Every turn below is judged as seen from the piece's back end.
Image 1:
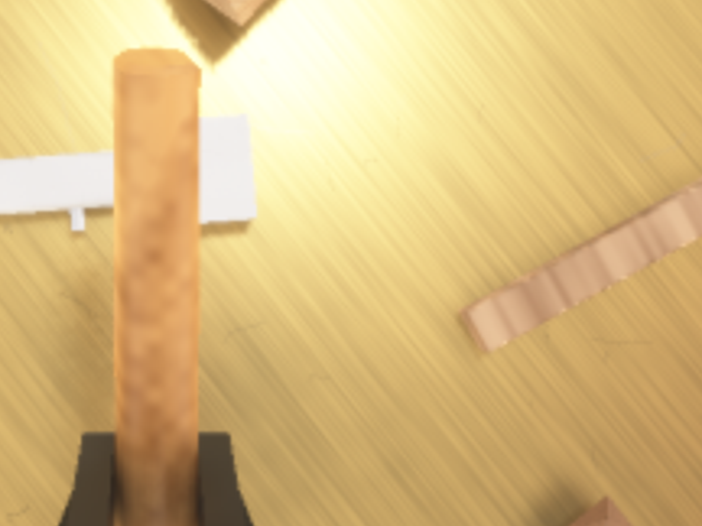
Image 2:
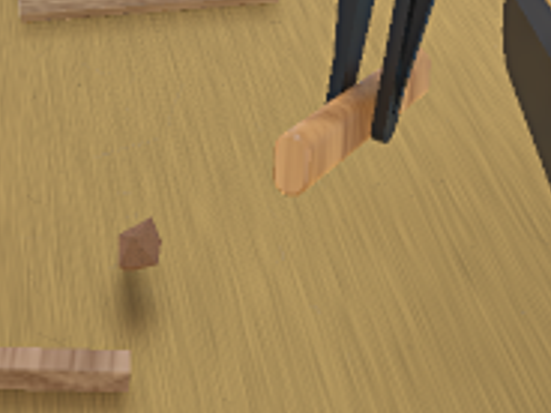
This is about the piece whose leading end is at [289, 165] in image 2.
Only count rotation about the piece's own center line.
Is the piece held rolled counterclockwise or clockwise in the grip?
Clockwise
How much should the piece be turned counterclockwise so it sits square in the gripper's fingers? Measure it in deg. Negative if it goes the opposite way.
8
